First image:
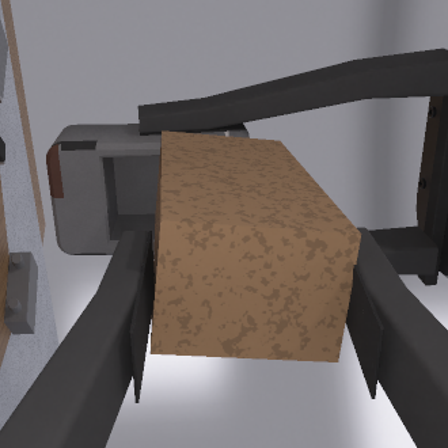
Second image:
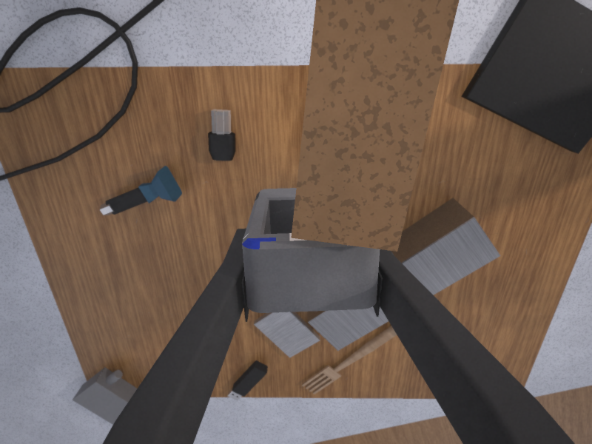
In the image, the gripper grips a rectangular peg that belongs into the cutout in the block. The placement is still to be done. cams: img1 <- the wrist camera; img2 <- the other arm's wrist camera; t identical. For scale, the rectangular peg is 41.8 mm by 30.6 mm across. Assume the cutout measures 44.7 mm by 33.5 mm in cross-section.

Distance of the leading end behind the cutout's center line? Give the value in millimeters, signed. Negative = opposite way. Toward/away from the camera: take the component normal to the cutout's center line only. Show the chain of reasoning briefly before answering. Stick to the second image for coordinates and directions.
The second image: leading end at [341, 217], cutout at [308, 211]
The first image: leading end at [217, 177], cutout at [166, 200]
Let g be the gap along the axis, d the offset away from the second image's camera, and s the offset to the right in the second image
s ≈ 12.0 mm
In the second image it looks -2.2 mm out along the axis: 0.95 g + 0.3 d - 0.01 s = -2.2
In the first image it looks 16.5 mm across the axis (right is positive): -1.0 d - 0.07 s = 16.5
Solving: g = 3.3 mm, d = -17.3 mm
Answer: -17.3
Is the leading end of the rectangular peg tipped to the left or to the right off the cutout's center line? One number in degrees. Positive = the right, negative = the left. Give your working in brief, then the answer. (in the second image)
Leading end at [341, 217]
50 mm back along its center line: [367, 56]
If it were straight, that would be at [344, 57]
The difference has a component of 22.0 px to the right
At about 3.48 px/mm, that's 22.0 / 3.48 = 6.3 mm
Its rear end leans asin(6.3 / 50) = 7° that way, so its leading end points to the left
Answer: -7
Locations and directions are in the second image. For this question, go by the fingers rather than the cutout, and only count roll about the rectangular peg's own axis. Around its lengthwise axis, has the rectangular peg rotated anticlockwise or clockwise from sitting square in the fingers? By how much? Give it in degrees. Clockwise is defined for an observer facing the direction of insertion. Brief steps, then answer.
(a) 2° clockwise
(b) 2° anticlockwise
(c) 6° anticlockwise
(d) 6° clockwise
Across its leading end, its midline runs from [297, 212] to [385, 223]
Square in the fingers, that would run from [297, 214] to [384, 221]
So it's rolled about 6° clockwise
Answer: d
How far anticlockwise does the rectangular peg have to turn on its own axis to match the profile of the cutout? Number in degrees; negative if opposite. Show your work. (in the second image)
Across its leading end, its midline runs from [297, 212] to [385, 223]
Matched to the cutout, that would run from [297, 214] to [384, 221]
So it's rolled about 7° clockwise
Answer: +7
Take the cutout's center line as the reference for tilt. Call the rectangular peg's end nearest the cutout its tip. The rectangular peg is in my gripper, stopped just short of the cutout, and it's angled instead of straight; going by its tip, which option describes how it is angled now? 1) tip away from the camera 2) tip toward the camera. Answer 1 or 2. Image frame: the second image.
1
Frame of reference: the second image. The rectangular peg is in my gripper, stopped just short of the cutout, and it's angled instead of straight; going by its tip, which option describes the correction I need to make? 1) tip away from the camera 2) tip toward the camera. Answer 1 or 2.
2
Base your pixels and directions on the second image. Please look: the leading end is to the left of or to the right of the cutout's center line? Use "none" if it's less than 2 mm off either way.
Right
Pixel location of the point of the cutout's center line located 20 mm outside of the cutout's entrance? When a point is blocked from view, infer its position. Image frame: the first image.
[163, 224]
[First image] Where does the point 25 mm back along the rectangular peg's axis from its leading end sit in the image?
[223, 198]
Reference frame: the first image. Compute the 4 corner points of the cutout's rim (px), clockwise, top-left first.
[101, 158], [227, 156], [227, 239], [109, 241]
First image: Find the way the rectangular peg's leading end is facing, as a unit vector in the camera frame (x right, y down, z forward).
[-0.08, -0.30, 0.95]
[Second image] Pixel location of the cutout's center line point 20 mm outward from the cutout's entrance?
[308, 161]
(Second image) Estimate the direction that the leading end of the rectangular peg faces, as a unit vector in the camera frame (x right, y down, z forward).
[-0.10, 0.92, 0.39]
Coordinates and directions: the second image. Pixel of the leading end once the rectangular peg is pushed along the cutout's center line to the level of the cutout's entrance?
[341, 226]
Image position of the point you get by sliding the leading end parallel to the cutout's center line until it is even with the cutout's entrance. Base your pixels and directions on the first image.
[217, 174]
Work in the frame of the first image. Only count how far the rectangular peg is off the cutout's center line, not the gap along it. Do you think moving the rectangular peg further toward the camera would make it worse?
Yes
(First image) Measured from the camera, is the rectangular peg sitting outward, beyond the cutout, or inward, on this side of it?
Inward
